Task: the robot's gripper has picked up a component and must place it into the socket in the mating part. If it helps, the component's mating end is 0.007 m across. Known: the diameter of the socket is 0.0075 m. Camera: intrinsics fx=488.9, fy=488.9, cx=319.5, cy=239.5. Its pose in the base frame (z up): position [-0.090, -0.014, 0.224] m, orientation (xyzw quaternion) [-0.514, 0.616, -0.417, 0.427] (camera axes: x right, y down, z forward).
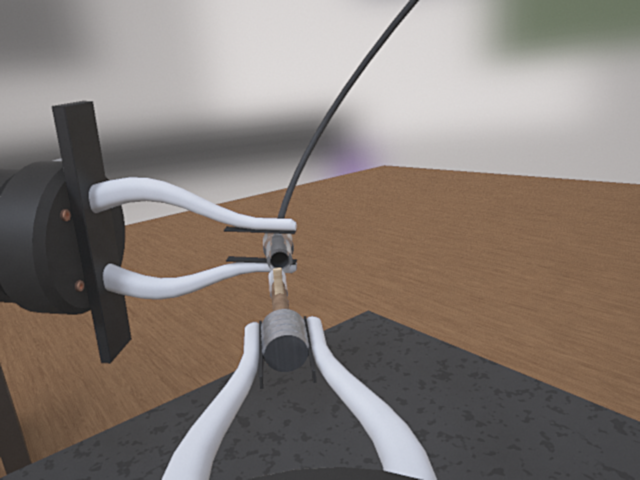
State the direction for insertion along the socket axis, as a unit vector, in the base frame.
[1.00, 0.00, 0.07]

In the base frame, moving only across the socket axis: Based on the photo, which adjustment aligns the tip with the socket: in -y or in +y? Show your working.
Move right ≈ 1.8 mm, along [0.00, -1.00, -0.04]
Move away from the camera ≈ -5.0 mm, along [0.07, 0.04, -1.00]
y: 1.8 × -1.0 + -5.0 × 0.04 = -2.0 mm
Final answer: -y

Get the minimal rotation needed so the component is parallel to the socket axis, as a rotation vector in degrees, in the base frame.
[0, 2, -1]

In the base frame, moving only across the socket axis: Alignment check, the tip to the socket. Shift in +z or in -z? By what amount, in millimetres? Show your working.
Move right ≈ 1.8 mm, along [0.00, -1.00, -0.04]
Move away from the camera ≈ -5.0 mm, along [0.07, 0.04, -1.00]
z: 1.8 × -0.04 + -5.0 × -1.0 = 4.9 mm
Final answer: 4.9 mm +z

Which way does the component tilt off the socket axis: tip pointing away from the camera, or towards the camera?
towards

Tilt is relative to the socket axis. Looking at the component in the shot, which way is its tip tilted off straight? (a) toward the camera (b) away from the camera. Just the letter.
a

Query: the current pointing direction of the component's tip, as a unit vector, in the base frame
[0.99, 0.02, 0.11]

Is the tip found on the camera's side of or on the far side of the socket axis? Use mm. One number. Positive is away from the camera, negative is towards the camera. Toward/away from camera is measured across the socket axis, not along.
+5.0

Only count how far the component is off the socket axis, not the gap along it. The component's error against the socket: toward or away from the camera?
Away

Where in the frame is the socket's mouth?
[279, 260]

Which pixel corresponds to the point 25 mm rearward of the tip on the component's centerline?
[280, 305]

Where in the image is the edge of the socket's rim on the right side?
[288, 259]

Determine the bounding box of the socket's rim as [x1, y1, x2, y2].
[270, 252, 288, 268]

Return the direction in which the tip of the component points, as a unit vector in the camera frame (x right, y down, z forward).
[-0.13, -0.38, 0.92]

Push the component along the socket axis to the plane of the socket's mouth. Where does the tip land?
[276, 271]
